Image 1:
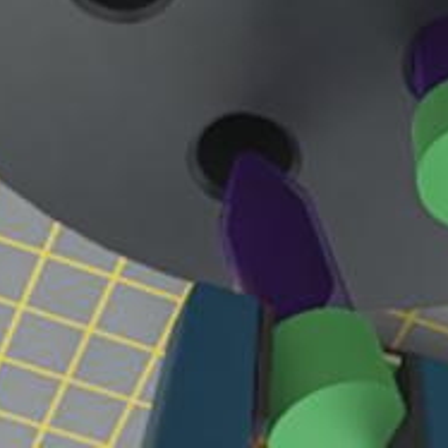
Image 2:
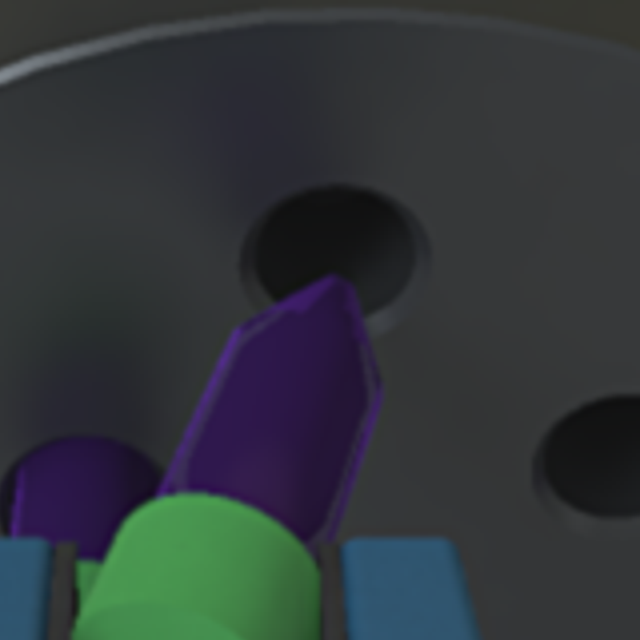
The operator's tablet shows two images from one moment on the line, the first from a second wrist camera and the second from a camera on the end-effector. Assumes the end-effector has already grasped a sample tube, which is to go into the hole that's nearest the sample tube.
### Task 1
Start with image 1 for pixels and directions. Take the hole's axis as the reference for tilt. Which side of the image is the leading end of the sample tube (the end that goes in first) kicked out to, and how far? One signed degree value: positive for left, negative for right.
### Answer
17°
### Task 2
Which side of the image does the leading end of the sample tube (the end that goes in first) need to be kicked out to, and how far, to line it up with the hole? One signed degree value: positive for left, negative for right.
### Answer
-17°
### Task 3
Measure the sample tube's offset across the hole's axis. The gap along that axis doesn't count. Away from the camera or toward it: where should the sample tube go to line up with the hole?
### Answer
Away from it
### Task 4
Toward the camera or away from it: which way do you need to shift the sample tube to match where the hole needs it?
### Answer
Away
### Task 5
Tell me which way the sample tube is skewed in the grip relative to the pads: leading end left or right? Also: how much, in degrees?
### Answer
left, 17°
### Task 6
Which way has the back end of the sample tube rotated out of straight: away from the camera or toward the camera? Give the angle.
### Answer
Away from the camera, 4°
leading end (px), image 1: (246, 159)
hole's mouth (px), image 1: (244, 159)
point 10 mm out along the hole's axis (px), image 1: (239, 198)
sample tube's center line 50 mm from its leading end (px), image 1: (333, 421)
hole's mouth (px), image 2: (335, 265)
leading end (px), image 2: (337, 292)
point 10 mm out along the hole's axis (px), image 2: (342, 328)
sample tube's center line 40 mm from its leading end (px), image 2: (218, 586)
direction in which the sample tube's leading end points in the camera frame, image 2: [0.30, -0.37, 0.88]
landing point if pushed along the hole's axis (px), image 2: (335, 279)
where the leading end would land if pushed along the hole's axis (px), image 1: (247, 151)
